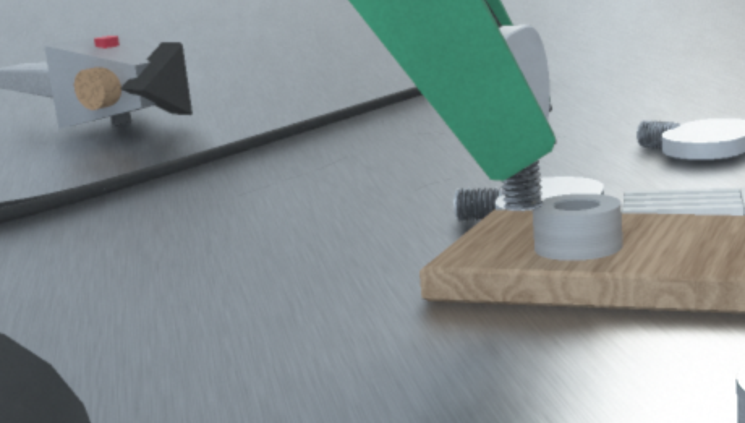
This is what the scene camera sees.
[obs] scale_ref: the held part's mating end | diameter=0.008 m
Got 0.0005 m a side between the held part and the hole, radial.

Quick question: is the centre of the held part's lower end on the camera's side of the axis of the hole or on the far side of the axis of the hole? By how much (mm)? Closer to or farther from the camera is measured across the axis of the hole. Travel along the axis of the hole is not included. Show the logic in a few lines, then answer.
Bottom at (523, 206), hole at (576, 204)
Gap along the axis ≈ 0.3 mm
Pushed straight in, it lands at (523, 207)
Its miss has a component of 0.6 px towards the camera
Scale that way ≈ 1.27 px/mm
Offset = 0.6 / 1.27 = 0.5 mm
So: 0.5 mm to the camera's side

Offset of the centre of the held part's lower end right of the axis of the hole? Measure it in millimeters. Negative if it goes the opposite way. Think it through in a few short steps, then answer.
Bottom at (523, 206), hole at (576, 204)
Gap along the axis ≈ 0.3 mm
Pushed straight in, it lands at (523, 207)
Its miss has a component of 53.0 px left
Scale that way ≈ 5.14 px/mm
Offset = 53.0 / 5.14 = 10.3 mm
So: -10.3

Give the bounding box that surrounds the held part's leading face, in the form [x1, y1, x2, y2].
[504, 201, 543, 211]

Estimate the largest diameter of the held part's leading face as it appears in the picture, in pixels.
39

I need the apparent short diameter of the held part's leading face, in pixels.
10

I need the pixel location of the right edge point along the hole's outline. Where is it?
(599, 203)

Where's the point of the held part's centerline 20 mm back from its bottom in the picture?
(513, 104)

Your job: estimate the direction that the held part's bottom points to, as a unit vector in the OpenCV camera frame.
[0.07, 0.95, 0.32]

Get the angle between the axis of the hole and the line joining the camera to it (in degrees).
76
